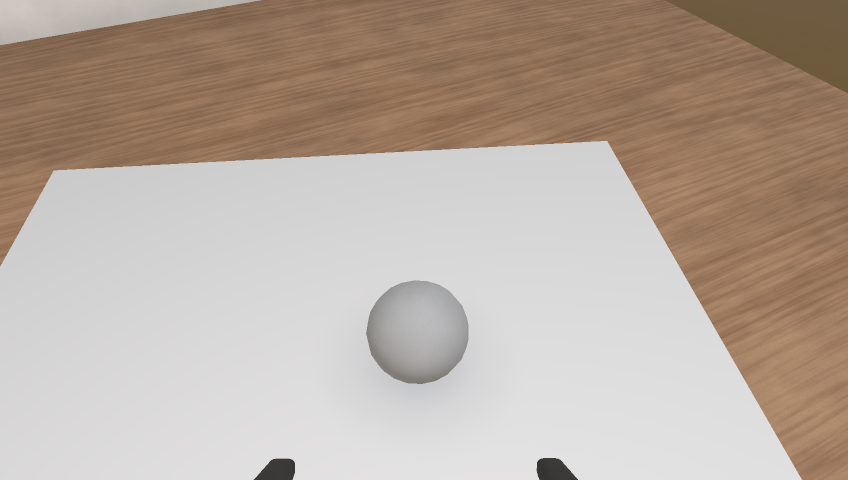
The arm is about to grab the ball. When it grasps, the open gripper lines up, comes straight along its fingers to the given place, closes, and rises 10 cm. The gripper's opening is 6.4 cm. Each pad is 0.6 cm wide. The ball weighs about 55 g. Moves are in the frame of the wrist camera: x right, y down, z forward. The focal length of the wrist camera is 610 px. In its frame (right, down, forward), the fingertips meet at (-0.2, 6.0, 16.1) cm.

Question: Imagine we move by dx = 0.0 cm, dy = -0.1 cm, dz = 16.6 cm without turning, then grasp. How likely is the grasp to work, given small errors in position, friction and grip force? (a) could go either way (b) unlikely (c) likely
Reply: a

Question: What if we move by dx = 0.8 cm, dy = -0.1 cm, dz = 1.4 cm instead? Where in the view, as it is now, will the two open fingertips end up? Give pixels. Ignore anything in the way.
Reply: (333, 446) and (556, 446)

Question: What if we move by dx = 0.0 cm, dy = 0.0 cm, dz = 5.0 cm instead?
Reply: (325, 413) and (509, 413)

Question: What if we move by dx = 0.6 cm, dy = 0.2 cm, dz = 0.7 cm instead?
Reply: (322, 465) and (555, 464)
